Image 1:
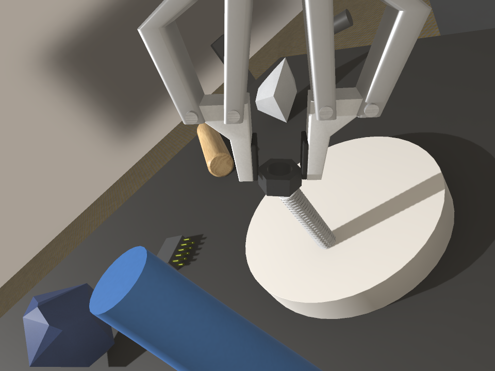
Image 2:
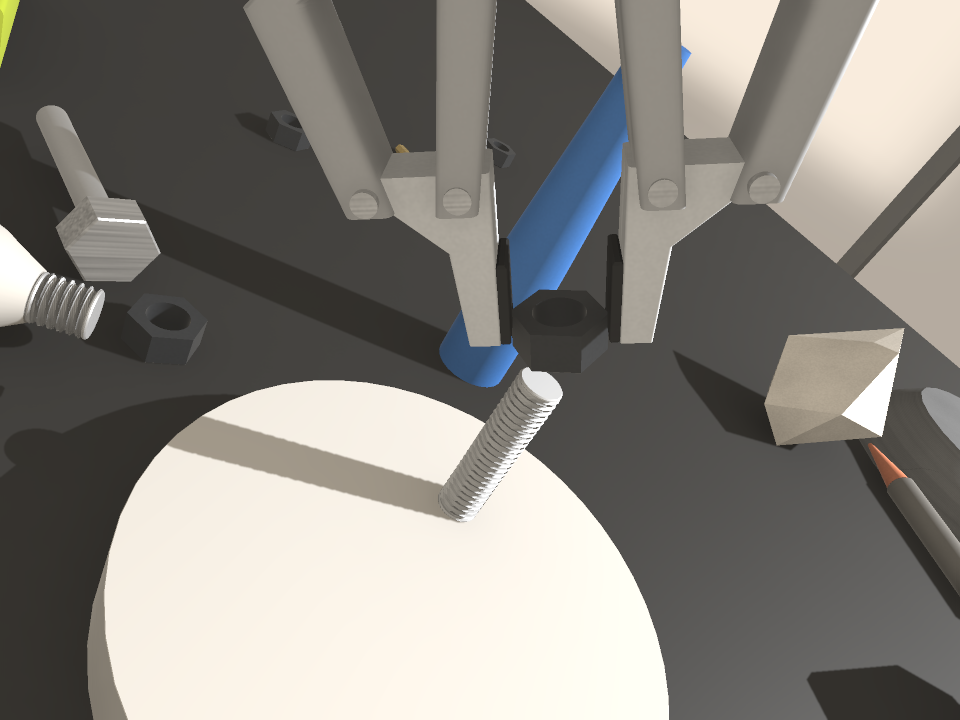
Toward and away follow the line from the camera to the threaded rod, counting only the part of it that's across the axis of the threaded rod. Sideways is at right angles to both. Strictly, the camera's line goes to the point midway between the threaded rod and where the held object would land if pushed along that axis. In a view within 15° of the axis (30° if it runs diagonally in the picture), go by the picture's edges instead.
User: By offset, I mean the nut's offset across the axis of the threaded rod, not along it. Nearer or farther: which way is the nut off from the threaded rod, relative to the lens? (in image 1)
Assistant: Nearer
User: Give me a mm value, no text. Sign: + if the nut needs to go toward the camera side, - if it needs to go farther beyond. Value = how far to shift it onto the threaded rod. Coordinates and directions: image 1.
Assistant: -3
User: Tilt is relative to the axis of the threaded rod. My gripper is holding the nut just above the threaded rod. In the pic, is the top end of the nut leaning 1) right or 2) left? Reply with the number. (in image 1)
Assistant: 1
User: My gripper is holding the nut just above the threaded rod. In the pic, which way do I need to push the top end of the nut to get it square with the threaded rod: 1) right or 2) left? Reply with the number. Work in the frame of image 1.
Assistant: 2
